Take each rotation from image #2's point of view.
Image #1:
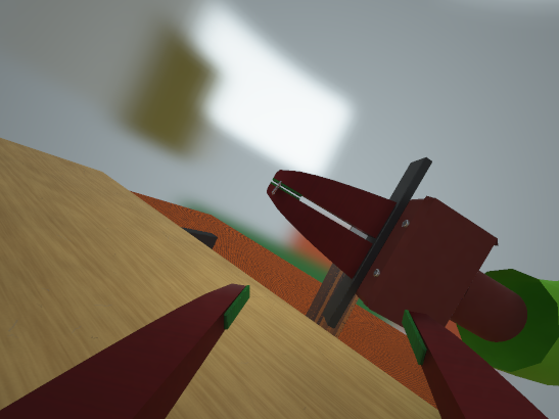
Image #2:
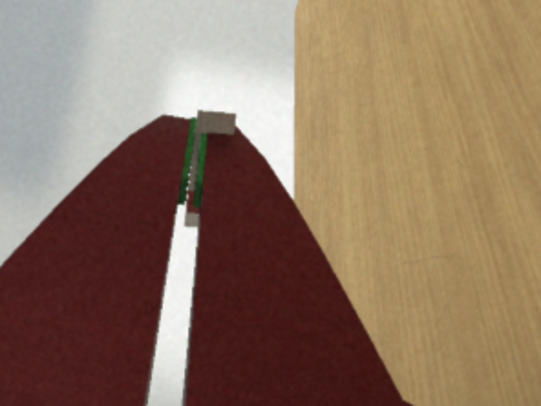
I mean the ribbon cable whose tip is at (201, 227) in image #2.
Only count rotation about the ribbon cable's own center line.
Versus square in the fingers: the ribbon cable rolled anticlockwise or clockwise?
anticlockwise
